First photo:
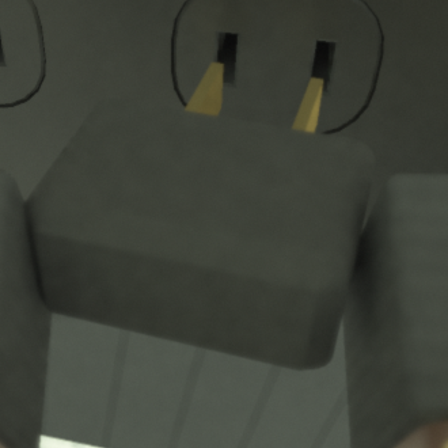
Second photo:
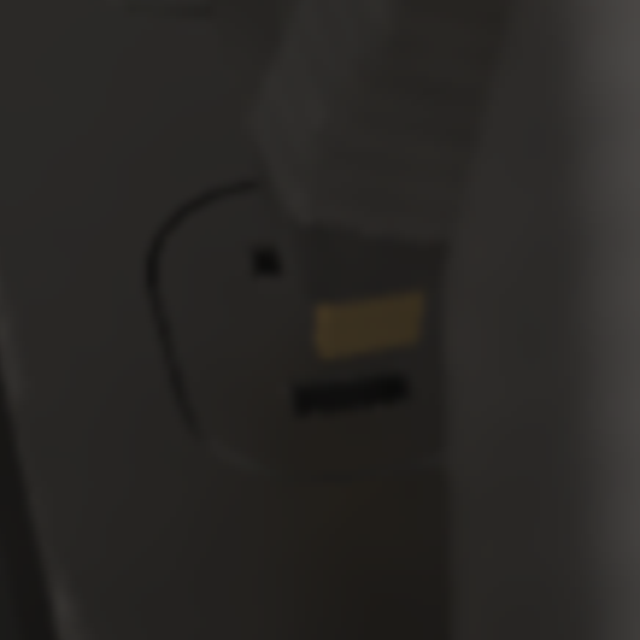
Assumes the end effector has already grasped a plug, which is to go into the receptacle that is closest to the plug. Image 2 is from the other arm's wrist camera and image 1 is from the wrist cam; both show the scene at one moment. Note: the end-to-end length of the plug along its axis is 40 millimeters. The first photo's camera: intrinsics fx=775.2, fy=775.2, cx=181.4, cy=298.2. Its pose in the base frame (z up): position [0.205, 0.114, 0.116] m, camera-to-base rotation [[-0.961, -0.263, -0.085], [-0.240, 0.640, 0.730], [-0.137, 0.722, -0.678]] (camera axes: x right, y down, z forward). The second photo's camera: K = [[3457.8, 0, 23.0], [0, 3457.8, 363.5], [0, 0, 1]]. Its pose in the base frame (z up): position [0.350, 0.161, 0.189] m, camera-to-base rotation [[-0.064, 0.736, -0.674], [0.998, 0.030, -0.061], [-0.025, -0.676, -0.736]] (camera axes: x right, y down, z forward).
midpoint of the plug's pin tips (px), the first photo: (265, 91)
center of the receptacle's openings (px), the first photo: (274, 64)
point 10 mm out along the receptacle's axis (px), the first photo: (269, 105)
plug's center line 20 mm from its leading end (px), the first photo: (224, 182)
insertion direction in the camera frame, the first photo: [0.14, -0.72, 0.68]
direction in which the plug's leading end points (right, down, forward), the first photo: [0.30, -0.68, 0.67]
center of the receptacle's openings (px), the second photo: (327, 320)
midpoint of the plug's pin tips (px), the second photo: (342, 263)
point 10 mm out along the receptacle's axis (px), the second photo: (334, 213)
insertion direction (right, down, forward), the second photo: [0.02, 0.68, 0.74]
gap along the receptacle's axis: 6.0 mm
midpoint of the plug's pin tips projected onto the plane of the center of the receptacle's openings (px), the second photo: (338, 327)
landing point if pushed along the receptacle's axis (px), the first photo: (268, 67)
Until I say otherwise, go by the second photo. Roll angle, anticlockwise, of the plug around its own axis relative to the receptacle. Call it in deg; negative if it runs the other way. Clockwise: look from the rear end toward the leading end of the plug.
1
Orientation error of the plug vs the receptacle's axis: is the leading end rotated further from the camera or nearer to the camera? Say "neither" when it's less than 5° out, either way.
further
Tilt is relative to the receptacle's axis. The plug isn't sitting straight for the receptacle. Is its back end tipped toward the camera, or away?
Toward
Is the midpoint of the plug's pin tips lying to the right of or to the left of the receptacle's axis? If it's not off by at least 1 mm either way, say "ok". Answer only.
ok
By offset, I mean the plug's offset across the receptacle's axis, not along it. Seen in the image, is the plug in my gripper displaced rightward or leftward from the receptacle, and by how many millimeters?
Rightward, 0.7 mm
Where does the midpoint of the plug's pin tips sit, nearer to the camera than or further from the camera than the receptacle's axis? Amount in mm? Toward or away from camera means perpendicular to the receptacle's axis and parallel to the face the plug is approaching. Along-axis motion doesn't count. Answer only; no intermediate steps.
0.5 mm nearer
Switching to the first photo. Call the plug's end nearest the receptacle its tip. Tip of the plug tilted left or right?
Right
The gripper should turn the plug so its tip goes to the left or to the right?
So the tip goes to the left.
